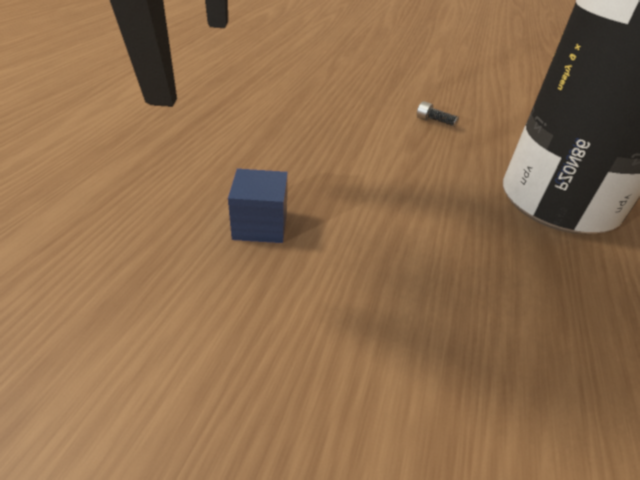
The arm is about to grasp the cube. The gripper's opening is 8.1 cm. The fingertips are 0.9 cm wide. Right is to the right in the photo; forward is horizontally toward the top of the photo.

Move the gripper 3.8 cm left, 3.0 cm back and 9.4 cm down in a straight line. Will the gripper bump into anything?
Yes
